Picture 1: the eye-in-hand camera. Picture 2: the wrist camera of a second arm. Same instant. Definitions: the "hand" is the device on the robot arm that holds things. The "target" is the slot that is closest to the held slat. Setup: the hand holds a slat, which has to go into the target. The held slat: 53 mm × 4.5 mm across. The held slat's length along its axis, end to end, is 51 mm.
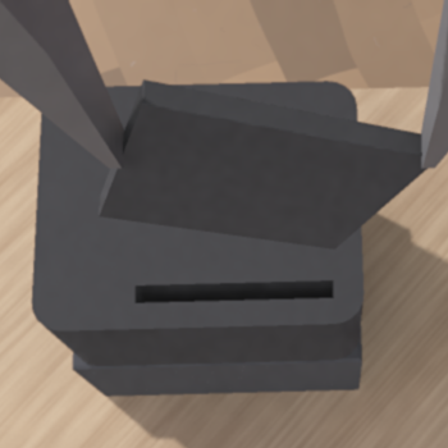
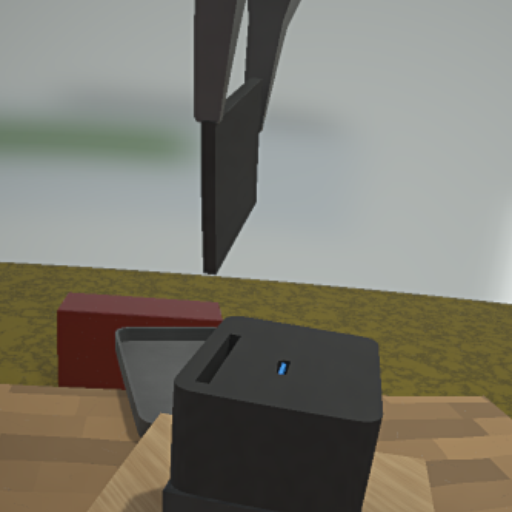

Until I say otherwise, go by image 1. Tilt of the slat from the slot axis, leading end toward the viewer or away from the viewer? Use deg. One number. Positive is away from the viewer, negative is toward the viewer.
+8
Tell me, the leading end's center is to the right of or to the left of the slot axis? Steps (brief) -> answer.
Leading end at (222, 224), slot at (234, 291)
Gap along the axis ≈ 47.5 mm
Pushed straight in, it lands at (243, 291)
Its miss has a component of 8.9 px to the right
Scale that way ≈ 3.71 px/mm
Offset = 8.9 / 3.71 = 2.4 mm
So: Right
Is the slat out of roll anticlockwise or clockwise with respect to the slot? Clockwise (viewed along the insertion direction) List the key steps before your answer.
Across its leading end, its midline runs from (99, 206) to (334, 240)
Matched to the slot, that would run from (99, 210) to (334, 237)
So it's rolled about 2° clockwise
So: Clockwise
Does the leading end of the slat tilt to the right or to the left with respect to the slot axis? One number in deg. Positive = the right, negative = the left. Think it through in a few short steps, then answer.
Leading end at (222, 224)
50 mm back along its center line: (298, 123)
If it were straight, that would be at (186, 110)
The difference has a component of 102.8 px to the right
At about 5.92 px/mm, that's 102.8 / 5.92 = 17.4 mm
Its tail end leans asin(17.4 / 50) = 20° that way, so its leading end points to the left
So: -20
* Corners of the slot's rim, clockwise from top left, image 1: (135, 285), (333, 280), (333, 298), (134, 303)
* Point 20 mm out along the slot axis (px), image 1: (225, 266)
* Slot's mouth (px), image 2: (220, 356)
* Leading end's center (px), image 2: (232, 234)
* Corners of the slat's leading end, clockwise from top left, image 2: (245, 201), (256, 203), (216, 275), (203, 273)
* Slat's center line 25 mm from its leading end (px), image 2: (233, 170)
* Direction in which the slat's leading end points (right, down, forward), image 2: [-0.09, 0.76, 0.64]
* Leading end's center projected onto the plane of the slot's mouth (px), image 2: (219, 358)
